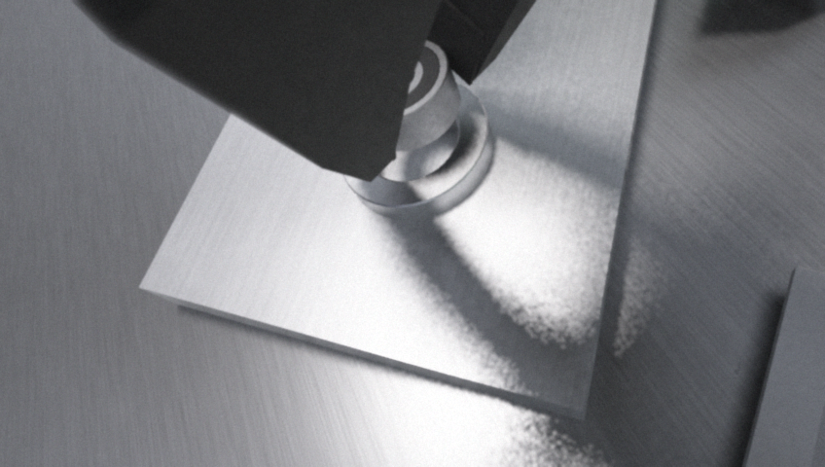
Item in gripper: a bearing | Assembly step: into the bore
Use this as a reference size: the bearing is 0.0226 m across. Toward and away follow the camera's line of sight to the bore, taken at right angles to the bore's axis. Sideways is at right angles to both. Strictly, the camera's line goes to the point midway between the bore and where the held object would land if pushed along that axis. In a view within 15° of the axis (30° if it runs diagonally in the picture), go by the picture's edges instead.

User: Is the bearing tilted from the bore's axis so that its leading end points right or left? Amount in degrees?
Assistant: right, 1°
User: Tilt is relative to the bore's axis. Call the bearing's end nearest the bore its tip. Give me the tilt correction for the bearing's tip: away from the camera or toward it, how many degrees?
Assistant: Away from the camera, 2°
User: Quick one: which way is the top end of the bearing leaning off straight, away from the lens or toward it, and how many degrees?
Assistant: Away from the lens, 2°
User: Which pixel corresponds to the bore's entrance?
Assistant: (410, 138)
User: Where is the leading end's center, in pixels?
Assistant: (411, 110)
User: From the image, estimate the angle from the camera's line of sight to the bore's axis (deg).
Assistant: 42°
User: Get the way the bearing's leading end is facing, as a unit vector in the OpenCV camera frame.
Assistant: [0.33, 0.46, 0.82]
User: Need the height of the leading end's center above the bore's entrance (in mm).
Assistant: 9 mm
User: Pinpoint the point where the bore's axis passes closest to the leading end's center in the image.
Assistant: (398, 115)
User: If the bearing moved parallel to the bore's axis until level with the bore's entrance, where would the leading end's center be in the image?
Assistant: (423, 133)
